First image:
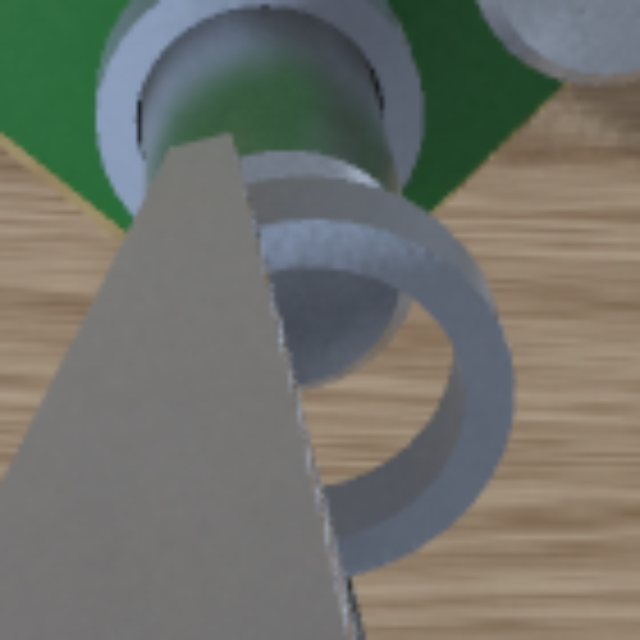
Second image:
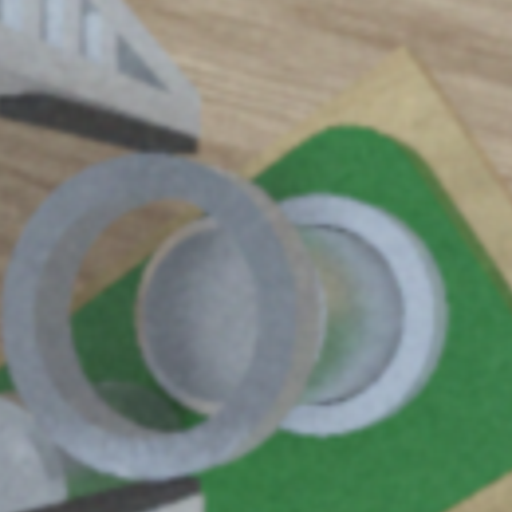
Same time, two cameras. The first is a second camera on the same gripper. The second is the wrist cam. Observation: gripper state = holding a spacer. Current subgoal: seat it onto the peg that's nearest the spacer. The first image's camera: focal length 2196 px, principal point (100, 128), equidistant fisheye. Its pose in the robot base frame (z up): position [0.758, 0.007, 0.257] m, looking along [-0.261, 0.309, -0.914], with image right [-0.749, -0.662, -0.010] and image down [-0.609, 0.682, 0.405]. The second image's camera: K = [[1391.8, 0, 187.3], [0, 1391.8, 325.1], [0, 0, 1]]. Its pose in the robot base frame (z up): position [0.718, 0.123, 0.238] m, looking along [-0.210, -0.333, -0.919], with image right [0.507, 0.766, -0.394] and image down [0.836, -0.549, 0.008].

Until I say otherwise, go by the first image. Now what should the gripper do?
It's lined up and straight, so push it straight on.
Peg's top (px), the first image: (283, 284)
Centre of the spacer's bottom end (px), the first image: (298, 359)
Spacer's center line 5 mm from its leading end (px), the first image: (302, 388)
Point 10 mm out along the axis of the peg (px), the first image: (290, 336)
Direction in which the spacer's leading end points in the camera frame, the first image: [0.01, -0.40, 0.91]
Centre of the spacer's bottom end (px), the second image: (173, 316)
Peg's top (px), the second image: (222, 315)
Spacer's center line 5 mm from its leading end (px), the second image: (155, 316)
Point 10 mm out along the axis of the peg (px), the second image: (191, 315)
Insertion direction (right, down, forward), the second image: [0.39, -0.01, 0.92]
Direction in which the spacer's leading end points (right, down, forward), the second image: [0.39, -0.01, 0.92]
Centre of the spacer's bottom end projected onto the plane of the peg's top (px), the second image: (219, 316)
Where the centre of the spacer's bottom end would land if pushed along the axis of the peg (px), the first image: (287, 282)
